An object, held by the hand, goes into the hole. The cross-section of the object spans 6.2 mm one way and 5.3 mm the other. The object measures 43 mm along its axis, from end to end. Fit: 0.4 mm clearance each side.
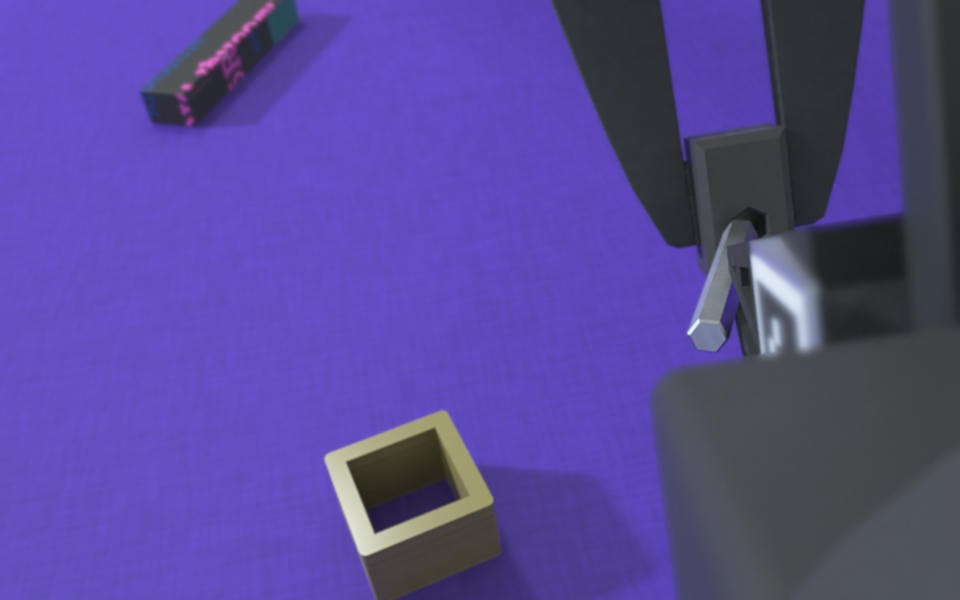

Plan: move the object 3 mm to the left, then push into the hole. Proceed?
No. That move goes the wrong way. Tilt the object's rear end 16 degrees to the right and 13 degrees toward the top of the picture, pivoting on its tip. Twist it 20 degrees clockwise, as seen from its rear end. Move the object 3 mm to the right. Then push it straight in.
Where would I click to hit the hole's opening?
(750, 227)
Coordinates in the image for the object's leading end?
(740, 233)
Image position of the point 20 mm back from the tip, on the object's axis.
(727, 275)
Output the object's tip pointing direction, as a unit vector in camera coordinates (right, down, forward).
[0.34, -0.42, 0.84]
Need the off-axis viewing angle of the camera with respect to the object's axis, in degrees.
22
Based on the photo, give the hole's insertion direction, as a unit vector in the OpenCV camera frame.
[0.06, -0.22, 0.97]
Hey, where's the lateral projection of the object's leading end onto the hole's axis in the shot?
(756, 231)
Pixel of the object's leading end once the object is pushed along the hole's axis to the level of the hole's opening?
(735, 229)
